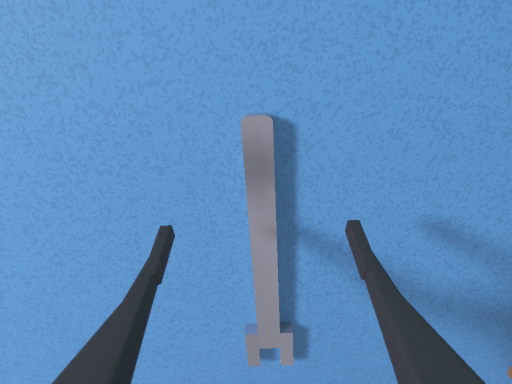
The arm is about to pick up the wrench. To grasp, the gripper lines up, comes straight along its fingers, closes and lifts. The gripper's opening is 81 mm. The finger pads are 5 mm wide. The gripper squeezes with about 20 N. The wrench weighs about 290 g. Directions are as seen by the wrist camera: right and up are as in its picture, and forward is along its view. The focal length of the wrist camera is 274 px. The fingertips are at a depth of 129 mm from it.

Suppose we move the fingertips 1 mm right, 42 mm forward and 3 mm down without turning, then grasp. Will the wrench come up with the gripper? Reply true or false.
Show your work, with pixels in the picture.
Open fingertips: (196, 225) and (326, 221)
Their height above the table: 7 mm
Way in: clear.
The fingers overlap it by 4 mm from their tips.
Width at the pads: 16 mm
Once gripped, the pads press on it head-on.
Weight: about 290 g
Center of mass: (265, 275)
The pads can hold that.
Answer: true

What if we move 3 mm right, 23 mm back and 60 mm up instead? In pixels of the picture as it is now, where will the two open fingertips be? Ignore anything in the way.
(162, 85) and (371, 77)

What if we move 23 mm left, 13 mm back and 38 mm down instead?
(111, 322) and (302, 318)

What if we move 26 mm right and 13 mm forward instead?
(232, 226) and (389, 222)

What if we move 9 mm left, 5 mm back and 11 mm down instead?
(150, 256) and (329, 252)
